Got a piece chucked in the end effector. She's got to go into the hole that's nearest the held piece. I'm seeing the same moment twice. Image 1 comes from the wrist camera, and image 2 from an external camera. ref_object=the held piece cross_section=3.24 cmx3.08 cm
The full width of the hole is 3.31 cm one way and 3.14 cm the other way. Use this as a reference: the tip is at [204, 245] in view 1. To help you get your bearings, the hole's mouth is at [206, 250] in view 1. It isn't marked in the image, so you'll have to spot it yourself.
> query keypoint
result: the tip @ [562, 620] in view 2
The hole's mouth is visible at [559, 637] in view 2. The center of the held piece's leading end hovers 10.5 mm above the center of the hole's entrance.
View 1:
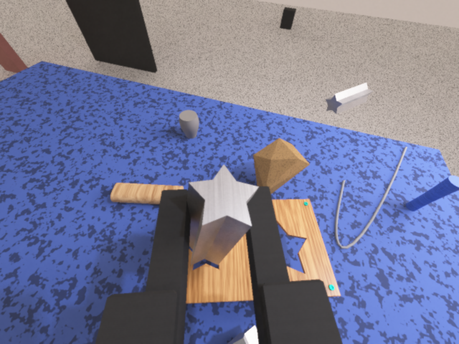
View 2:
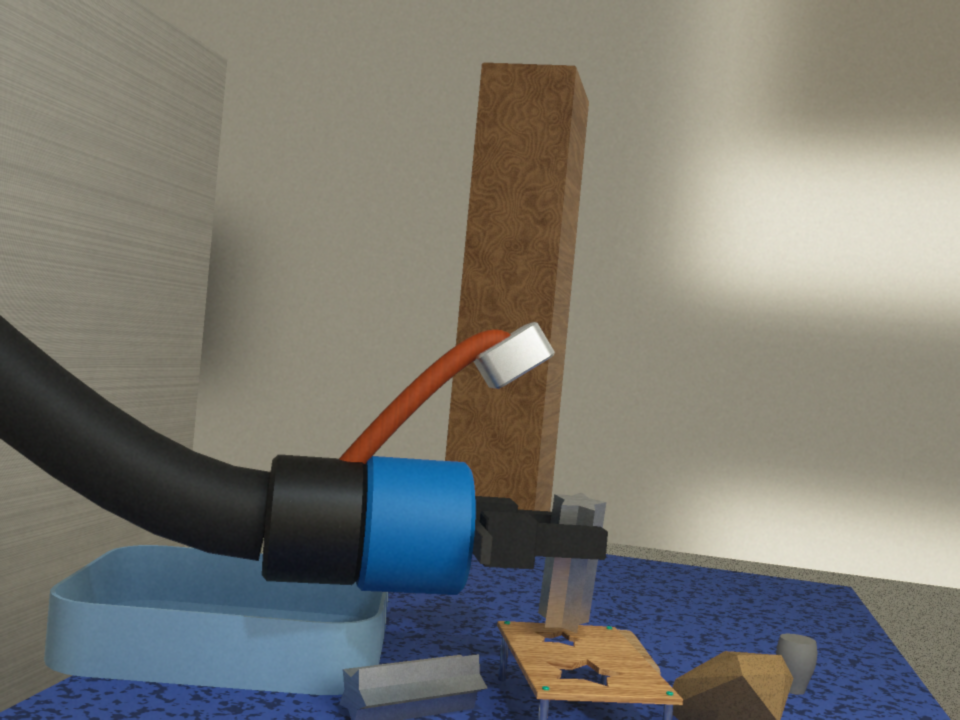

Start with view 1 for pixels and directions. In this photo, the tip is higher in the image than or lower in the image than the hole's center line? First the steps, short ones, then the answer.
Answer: Tip at [204, 245], hole at [206, 250]
Gap along the axis ≈ 10.5 mm
Pushed straight in, it lands at [205, 249]
Its miss has a component of 1.3 px up in the image
Scale that way ≈ 1.3 px/mm
Offset = 1.3 / 1.3 = 1.0 mm
=> higher

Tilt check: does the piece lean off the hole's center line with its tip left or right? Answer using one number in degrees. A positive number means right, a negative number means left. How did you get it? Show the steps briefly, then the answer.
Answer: Tip at [204, 245]
50 mm back along its center line: [214, 220]
If it were straight, that would be at [198, 220]
The difference has a component of 16.2 px right
At about 1.8 px/mm, that's 16.2 / 1.8 = 9.0 mm
Its top leans asin(9.0 / 50) = 10° that way, so its tip points left
=> -10

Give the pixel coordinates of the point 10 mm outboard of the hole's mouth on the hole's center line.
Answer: [205, 247]

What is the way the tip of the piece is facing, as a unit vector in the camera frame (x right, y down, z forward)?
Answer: [-0.22, 0.58, 0.78]

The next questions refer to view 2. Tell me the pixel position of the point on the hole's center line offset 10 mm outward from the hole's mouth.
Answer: [561, 622]

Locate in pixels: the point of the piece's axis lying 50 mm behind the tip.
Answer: [573, 546]

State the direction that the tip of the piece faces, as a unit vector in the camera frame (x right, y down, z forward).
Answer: [-0.12, 0.97, 0.19]

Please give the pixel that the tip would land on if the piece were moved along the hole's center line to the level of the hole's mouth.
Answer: [561, 637]
